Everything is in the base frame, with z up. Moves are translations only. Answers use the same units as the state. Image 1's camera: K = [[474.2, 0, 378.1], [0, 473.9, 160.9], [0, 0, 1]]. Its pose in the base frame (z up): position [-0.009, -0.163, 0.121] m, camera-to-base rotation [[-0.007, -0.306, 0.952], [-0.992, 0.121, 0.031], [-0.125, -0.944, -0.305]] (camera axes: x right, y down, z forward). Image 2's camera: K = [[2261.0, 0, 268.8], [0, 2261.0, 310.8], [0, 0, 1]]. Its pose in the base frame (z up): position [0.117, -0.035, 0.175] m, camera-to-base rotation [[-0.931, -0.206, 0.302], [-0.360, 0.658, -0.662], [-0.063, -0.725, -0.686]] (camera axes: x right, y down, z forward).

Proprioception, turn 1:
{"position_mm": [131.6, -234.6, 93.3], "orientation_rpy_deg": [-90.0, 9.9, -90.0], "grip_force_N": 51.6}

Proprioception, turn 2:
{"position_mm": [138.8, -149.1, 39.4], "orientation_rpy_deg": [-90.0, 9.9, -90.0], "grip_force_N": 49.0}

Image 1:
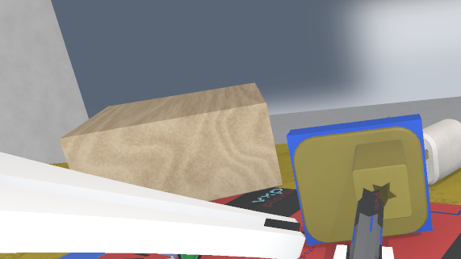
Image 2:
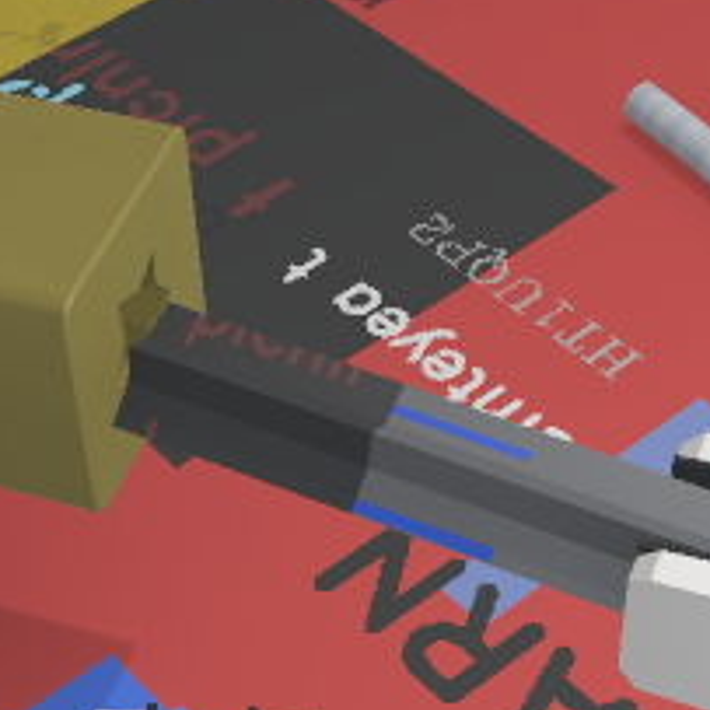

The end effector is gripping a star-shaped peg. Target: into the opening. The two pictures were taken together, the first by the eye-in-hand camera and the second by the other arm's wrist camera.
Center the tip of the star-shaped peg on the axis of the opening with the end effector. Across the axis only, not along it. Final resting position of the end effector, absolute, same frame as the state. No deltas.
[138.8, -154.2, 39.7]
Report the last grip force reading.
49.0 N
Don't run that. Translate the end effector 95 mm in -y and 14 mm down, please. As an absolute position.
[138.8, -244.1, 25.4]
